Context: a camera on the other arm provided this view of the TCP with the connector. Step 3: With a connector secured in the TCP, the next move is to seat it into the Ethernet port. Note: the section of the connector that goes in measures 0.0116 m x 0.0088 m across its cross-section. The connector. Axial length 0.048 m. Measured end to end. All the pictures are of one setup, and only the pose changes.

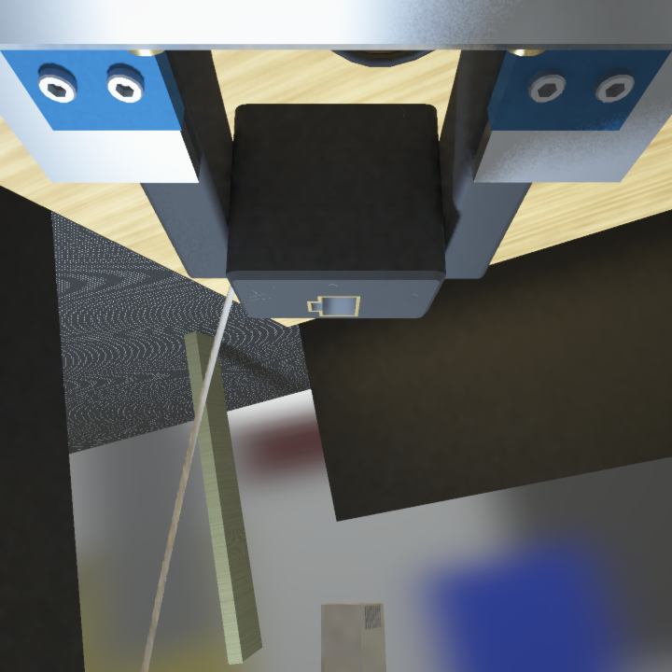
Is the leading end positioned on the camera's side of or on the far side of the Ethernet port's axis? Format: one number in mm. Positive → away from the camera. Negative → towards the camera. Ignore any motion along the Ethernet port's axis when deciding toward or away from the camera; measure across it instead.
0.0
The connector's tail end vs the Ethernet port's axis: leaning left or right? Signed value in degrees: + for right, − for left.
1
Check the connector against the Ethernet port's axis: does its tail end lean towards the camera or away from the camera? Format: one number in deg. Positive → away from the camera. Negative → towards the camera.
-10
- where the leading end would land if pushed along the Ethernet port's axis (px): (352, 306)

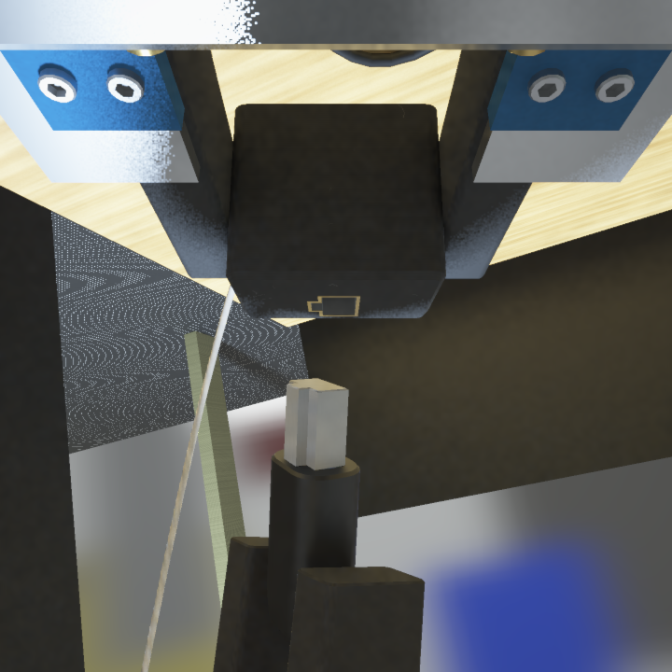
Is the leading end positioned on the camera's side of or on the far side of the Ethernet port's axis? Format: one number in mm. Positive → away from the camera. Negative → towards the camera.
-2.1
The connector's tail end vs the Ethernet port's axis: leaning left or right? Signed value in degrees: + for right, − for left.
-2
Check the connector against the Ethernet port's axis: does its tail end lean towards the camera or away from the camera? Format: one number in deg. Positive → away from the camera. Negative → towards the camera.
21
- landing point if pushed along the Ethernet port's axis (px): (318, 303)

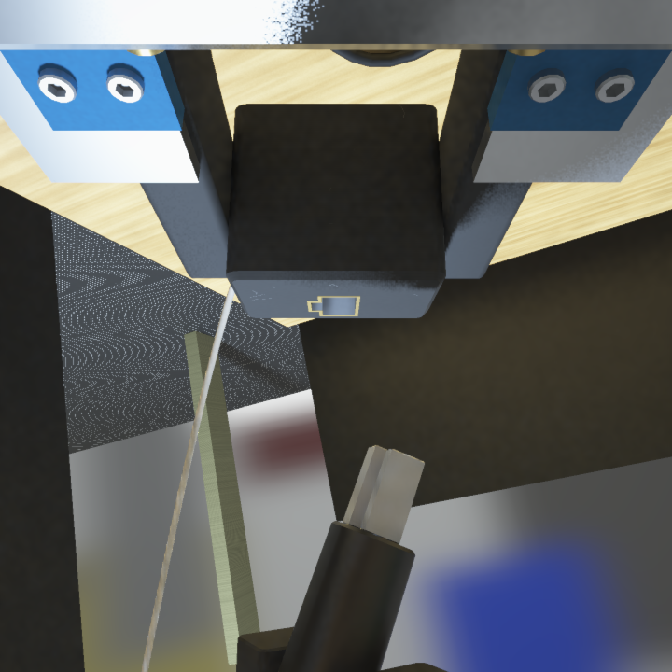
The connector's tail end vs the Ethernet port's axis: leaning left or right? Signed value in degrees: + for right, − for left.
-20
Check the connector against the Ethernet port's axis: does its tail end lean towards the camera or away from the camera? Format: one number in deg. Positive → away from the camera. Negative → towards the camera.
-6
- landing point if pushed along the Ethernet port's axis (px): (394, 306)

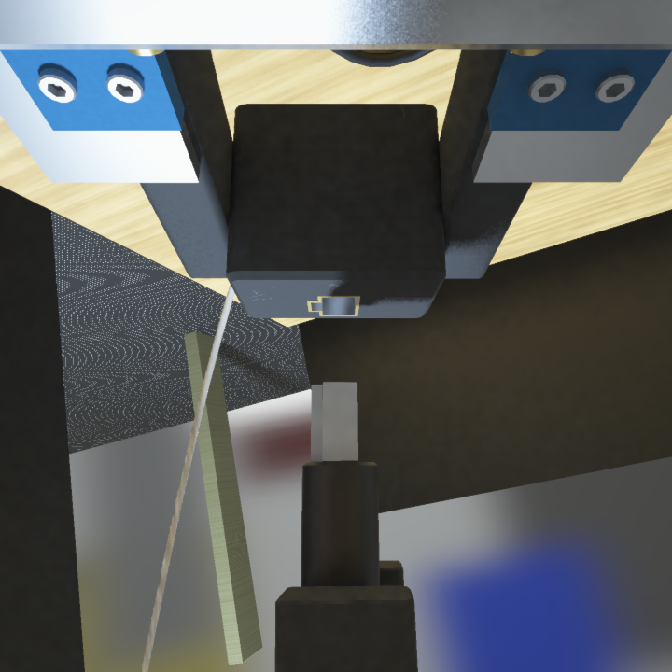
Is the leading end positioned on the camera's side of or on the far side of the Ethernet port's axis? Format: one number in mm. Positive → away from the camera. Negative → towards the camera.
2.1
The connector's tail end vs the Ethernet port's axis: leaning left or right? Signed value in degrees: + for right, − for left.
0
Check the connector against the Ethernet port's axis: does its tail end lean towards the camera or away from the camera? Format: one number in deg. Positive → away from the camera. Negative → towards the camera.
0
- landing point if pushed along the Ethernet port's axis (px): (338, 309)

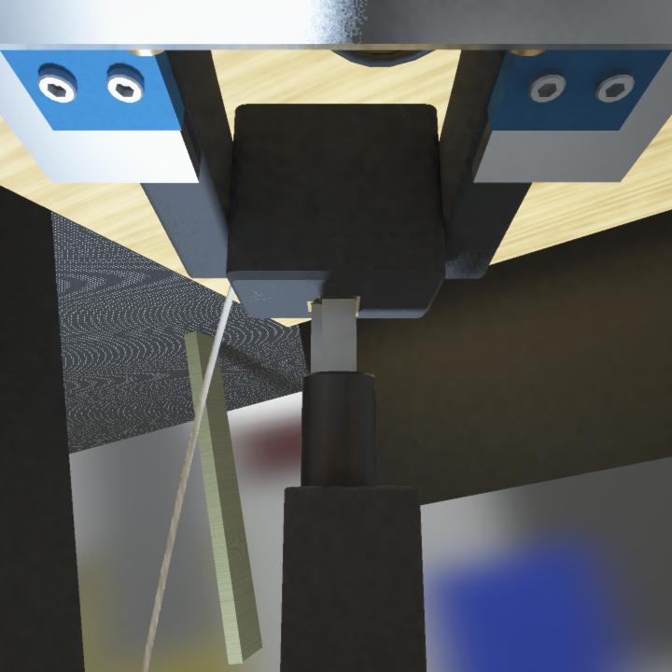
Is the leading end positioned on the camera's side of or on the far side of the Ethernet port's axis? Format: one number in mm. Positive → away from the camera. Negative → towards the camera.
0.0
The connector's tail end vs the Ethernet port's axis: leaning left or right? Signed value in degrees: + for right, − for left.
0
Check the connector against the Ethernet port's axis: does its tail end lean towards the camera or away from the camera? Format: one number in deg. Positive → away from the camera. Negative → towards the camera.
0
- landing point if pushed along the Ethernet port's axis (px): (338, 306)

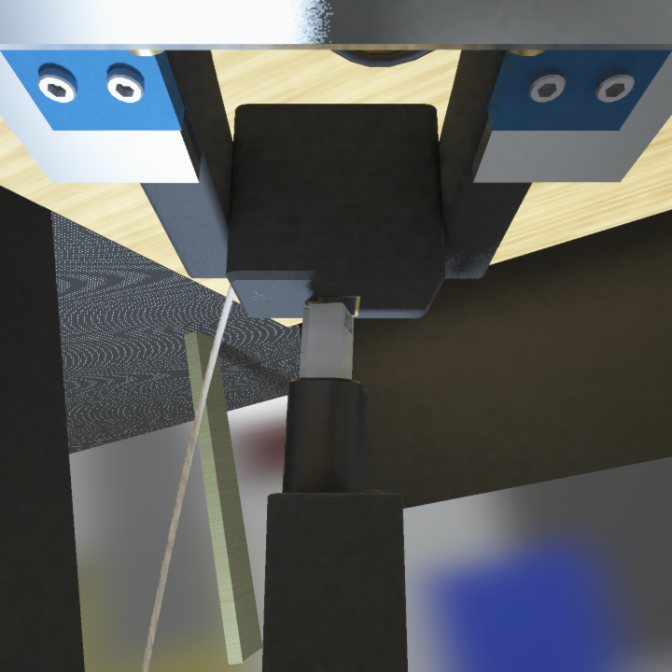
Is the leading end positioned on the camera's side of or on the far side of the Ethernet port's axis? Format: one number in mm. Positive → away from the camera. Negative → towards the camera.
-0.9
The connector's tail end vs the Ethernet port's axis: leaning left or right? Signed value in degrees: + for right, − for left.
-2
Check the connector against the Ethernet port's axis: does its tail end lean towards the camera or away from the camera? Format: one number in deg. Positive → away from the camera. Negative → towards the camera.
2
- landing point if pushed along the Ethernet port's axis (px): (332, 305)

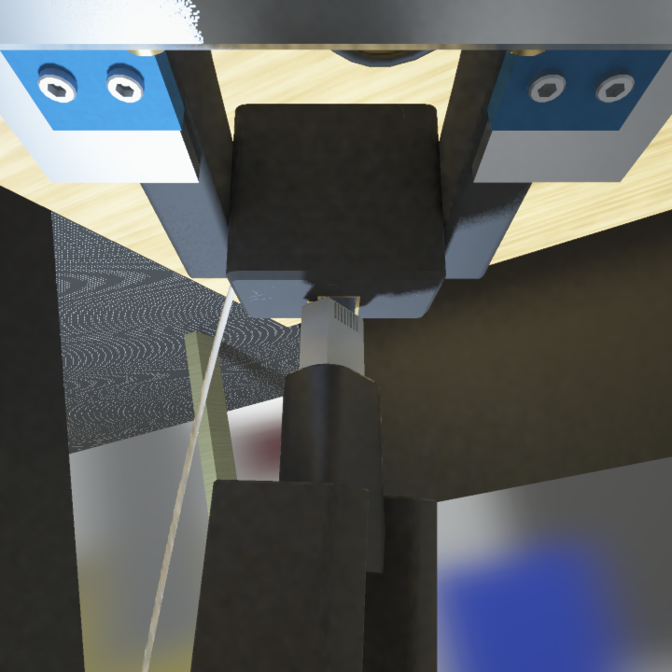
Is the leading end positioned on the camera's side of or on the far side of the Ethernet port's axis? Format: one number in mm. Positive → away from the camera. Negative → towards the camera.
-1.9
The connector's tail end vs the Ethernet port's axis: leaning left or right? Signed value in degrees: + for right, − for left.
0
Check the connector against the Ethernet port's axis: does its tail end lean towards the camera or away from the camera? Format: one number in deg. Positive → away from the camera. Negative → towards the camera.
-11
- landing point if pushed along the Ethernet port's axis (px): (333, 303)

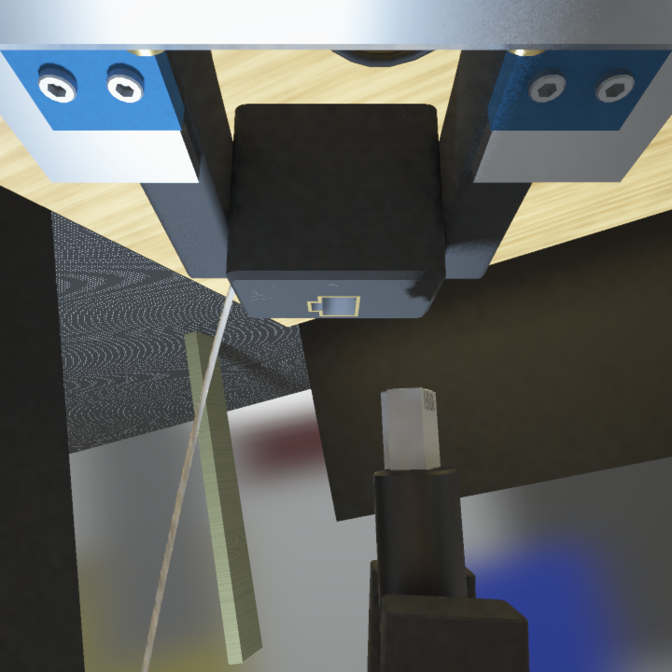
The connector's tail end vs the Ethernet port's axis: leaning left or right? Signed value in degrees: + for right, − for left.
2
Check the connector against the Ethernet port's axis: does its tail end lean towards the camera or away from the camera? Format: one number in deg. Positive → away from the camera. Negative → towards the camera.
4
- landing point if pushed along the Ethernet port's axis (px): (408, 305)
